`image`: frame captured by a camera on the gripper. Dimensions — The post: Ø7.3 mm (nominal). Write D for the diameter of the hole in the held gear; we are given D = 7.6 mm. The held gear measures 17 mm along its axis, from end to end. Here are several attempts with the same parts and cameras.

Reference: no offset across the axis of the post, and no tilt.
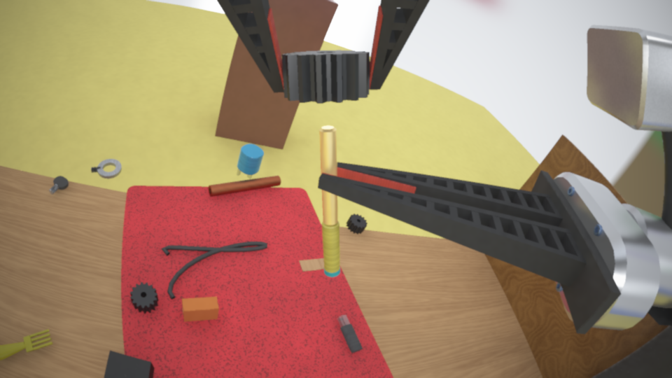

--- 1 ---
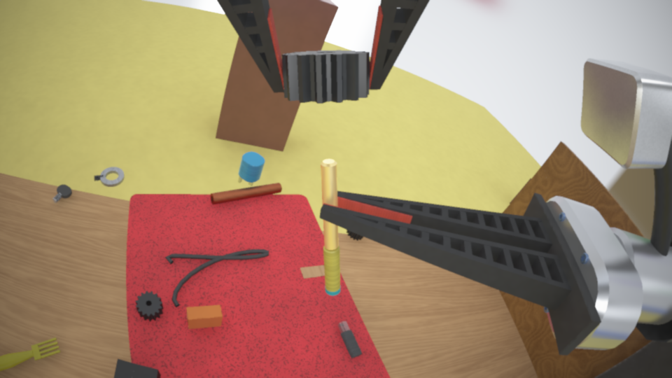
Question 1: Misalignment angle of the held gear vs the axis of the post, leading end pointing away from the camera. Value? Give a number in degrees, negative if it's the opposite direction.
0

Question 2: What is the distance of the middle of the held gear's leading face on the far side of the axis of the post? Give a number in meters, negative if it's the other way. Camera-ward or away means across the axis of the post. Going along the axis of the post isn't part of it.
0.0000

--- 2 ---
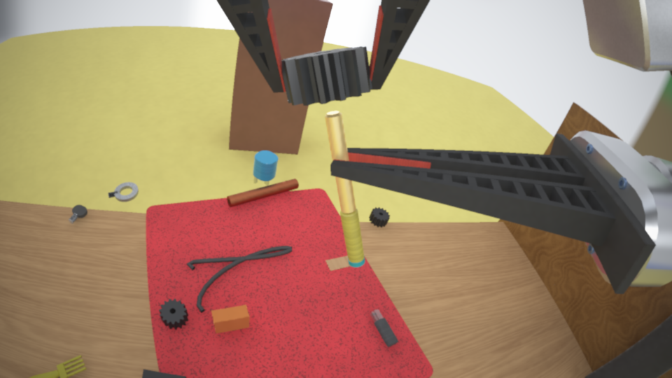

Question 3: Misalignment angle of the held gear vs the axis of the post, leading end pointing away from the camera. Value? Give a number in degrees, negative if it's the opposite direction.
0

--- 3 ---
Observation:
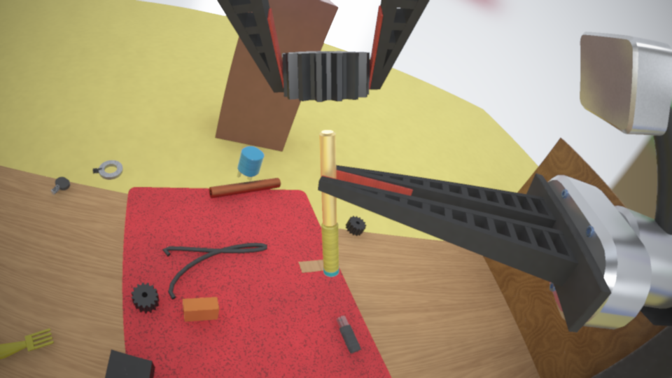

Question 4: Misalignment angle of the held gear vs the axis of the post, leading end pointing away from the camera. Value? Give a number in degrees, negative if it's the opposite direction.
-1

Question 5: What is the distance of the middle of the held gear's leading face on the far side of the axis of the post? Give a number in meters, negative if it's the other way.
-0.0042
